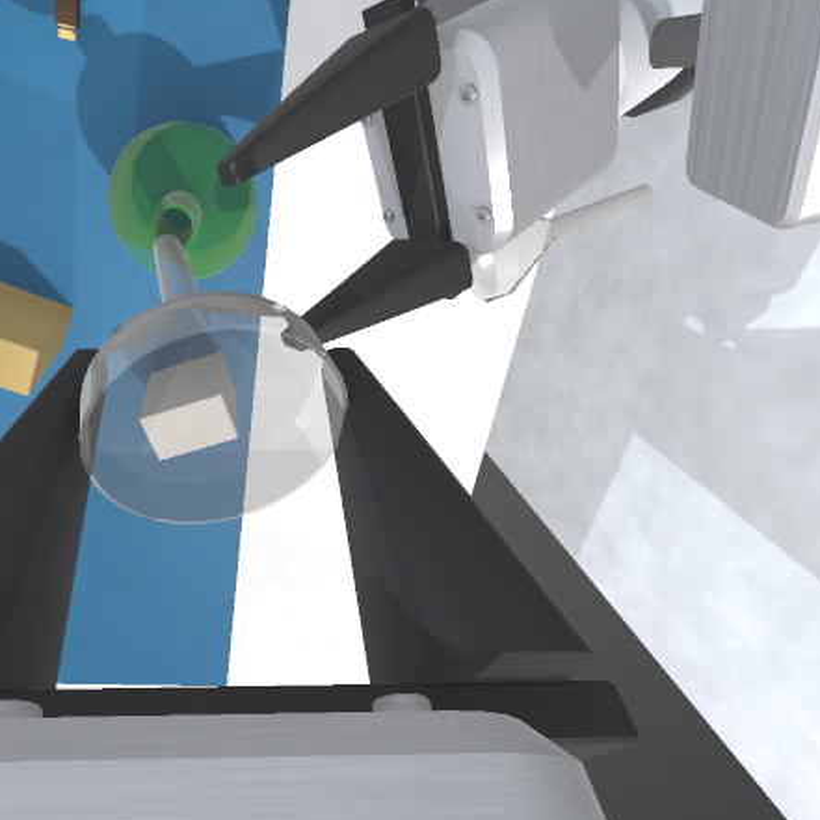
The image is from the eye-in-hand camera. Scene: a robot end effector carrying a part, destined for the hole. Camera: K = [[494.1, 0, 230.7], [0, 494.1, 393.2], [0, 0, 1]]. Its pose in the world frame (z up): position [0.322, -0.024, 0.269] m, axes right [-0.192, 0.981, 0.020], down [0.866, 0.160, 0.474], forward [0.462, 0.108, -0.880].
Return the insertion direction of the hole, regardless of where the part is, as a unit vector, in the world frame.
[0.00, 0.00, -1.00]

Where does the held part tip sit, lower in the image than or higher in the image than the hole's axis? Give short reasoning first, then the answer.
Tip at [167, 247], hole at [173, 227]
Gap along the axis ≈ 14.7 mm
Pushed straight in, it lands at [171, 237]
Its miss has a component of 9.8 px toward the bottom of the picture
Scale that way ≈ 3.25 px/mm
Offset = 9.8 / 3.25 = 3.0 mm
Answer: Lower

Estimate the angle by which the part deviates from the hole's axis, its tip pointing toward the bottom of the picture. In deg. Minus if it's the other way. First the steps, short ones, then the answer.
Tip at [167, 247]
50 mm back along its center line: [193, 341]
If it were straight, that would be at [144, 300]
The difference has a component of 44.9 px toward the bottom of the picture
At about 4.51 px/mm, that's 44.9 / 4.51 = 10.0 mm
Its tail end leans asin(10.0 / 50) = 12° that way, so its tip points toward the top of the picture
Answer: -12

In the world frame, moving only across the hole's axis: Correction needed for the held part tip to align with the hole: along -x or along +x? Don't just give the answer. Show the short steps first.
Move right ≈ 0.9 mm, along [-0.19, 0.98, 0.00]
Move toward the bottom of the picture ≈ -3.0 mm, along [0.98, 0.19, 0.00]
x: 0.9 × -0.19 + -3.0 × 0.98 = -3.1 mm
Answer: -x

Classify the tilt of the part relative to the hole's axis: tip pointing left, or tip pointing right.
Left

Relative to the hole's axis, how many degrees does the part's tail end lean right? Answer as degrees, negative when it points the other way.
+11

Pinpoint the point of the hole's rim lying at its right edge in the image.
[192, 227]

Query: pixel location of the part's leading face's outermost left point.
[153, 248]

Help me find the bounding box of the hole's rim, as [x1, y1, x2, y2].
[154, 208, 192, 247]

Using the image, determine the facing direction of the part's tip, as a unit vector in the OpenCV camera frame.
[-0.21, -0.63, 0.75]
